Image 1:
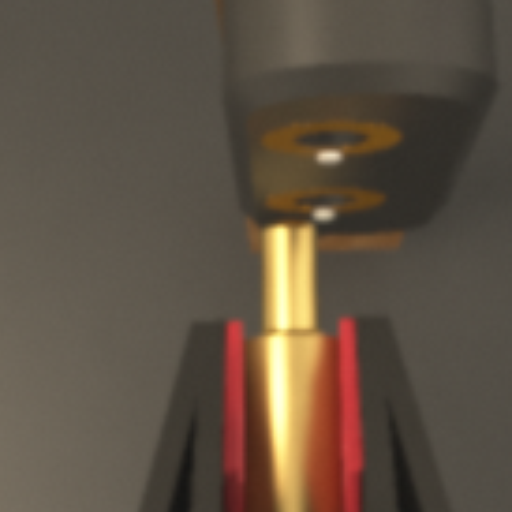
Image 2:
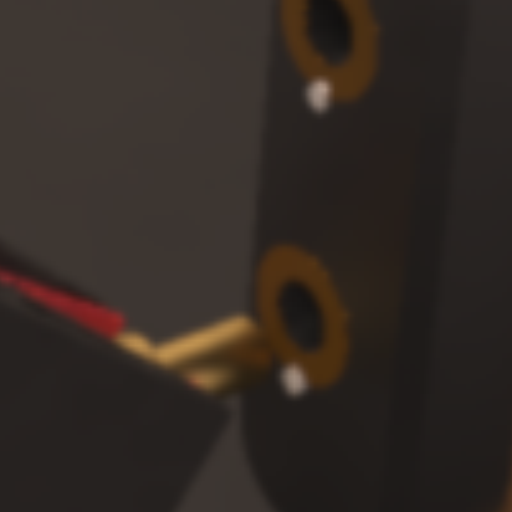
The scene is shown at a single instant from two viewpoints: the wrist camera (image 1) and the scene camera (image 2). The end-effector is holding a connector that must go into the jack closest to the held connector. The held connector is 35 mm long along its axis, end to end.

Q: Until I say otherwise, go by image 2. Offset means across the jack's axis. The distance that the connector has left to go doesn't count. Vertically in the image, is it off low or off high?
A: Low
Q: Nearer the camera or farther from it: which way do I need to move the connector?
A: Nearer the camera.
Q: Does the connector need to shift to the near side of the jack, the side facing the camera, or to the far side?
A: near
